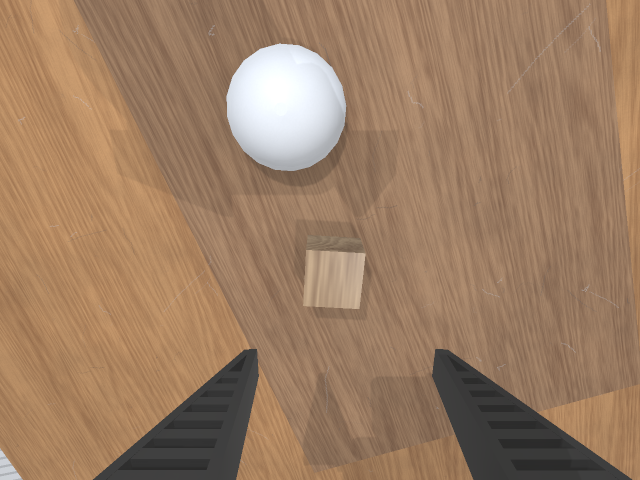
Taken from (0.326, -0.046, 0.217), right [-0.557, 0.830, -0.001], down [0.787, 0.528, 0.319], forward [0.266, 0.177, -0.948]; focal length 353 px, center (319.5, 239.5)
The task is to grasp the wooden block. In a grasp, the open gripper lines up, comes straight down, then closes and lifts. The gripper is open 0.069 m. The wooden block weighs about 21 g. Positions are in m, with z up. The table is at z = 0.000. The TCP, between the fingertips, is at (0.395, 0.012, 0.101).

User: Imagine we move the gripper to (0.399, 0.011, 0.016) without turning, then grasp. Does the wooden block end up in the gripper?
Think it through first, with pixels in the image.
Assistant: Open fingertips: (276, 277) and (387, 277)
Their height above the table: 0.016 m
Way in: clear.
The fingers overlap it by 0.012 m from their tips.
Width at the pads: 0.034 m
Once gripped, the pads press on it head-on.
Weight: about 21 g
Center of mass: (332, 270), 0.004 m horizontally from the middle of where it's gripped
The pads can hold that.
Answer: Yes.

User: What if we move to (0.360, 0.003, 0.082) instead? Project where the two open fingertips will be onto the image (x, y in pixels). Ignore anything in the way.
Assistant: (289, 263) and (455, 263)

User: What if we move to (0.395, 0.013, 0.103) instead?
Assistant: (258, 366) and (436, 366)

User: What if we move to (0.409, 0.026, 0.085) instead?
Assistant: (274, 374) and (426, 374)

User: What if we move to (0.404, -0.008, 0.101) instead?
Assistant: (201, 354) and (378, 354)

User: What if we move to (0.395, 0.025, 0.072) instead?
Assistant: (290, 335) and (435, 335)

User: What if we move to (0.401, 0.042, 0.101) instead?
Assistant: (311, 406) and (478, 406)

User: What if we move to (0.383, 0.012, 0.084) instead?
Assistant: (279, 316) and (440, 316)

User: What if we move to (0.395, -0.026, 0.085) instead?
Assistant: (184, 293) and (349, 293)
